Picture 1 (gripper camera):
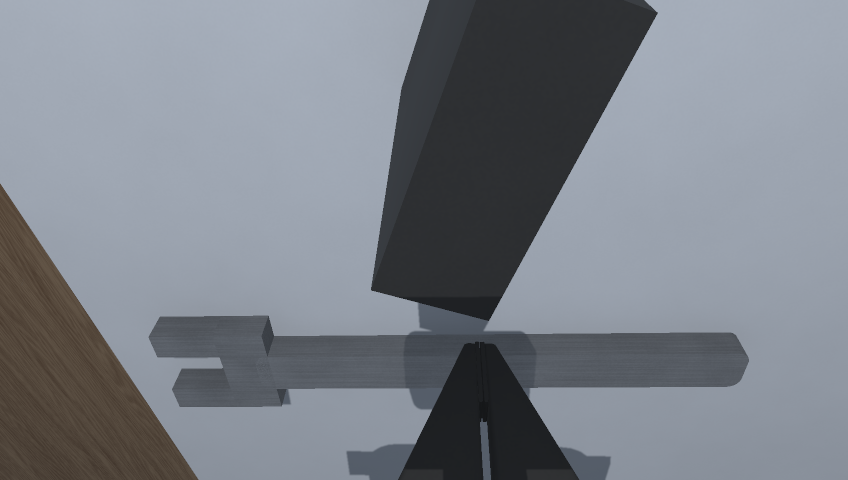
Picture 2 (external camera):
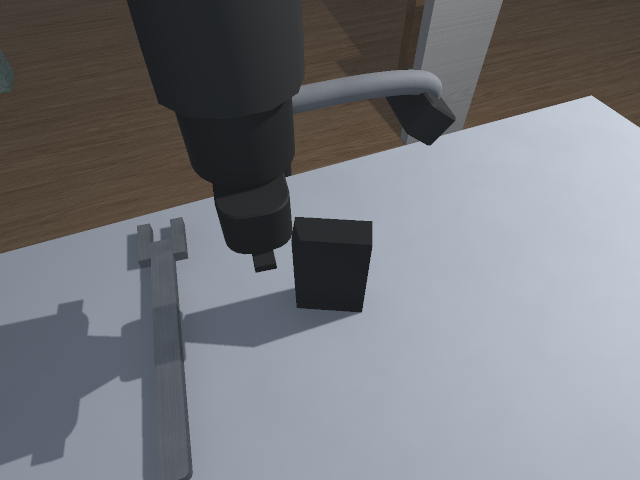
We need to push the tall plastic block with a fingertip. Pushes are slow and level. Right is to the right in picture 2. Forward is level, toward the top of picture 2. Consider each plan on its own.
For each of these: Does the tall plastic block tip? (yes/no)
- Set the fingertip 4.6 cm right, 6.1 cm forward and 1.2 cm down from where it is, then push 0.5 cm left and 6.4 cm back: yes
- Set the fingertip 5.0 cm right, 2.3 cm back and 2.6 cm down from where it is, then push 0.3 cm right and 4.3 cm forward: yes
